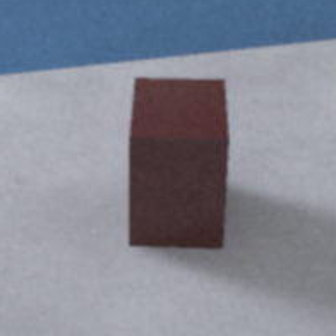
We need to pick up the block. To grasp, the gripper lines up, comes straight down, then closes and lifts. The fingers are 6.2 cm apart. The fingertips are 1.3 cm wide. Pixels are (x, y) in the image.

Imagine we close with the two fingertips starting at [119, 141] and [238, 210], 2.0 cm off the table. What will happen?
It's held firmly, and lifts cleanly.
